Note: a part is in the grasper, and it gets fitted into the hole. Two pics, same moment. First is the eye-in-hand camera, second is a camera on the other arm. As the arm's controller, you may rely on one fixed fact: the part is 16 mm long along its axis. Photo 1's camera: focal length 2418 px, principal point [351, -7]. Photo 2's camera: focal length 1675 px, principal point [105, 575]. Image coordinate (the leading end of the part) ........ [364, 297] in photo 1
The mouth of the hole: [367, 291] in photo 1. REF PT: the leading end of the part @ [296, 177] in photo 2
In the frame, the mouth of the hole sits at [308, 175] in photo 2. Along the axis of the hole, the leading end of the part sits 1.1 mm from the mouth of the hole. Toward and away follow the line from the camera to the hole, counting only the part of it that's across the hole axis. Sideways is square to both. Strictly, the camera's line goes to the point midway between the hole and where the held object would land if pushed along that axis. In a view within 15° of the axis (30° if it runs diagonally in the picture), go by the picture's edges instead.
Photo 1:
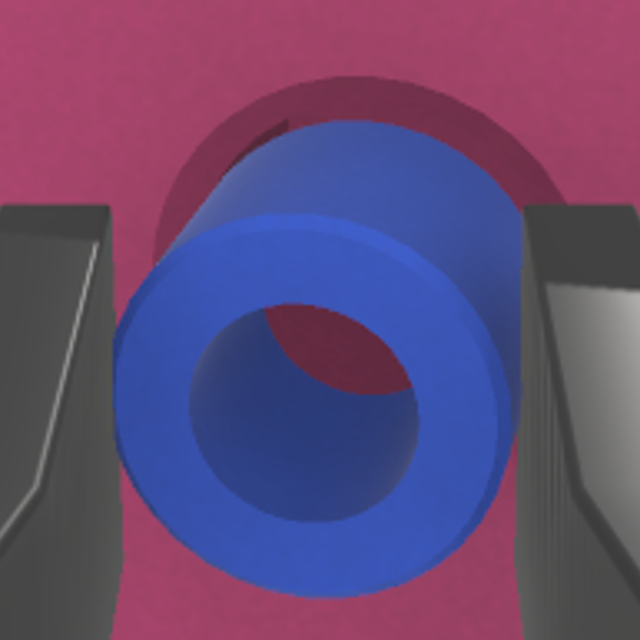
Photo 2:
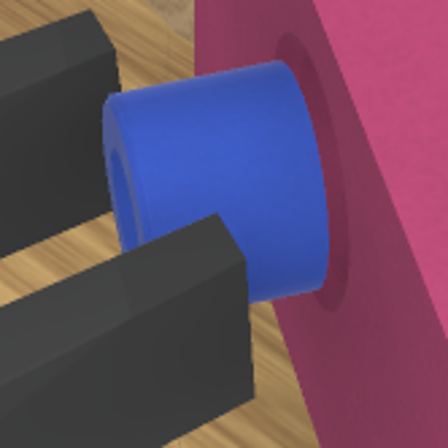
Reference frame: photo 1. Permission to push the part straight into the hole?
Yes. It's lined up and straight, so slide it straight in.
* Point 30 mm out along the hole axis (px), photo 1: [236, 540]
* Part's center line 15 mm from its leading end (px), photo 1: [305, 409]
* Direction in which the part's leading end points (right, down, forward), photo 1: [0.19, -0.24, 0.95]
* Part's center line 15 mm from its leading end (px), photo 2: [131, 210]
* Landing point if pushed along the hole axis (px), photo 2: [308, 174]
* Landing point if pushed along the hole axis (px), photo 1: [367, 290]
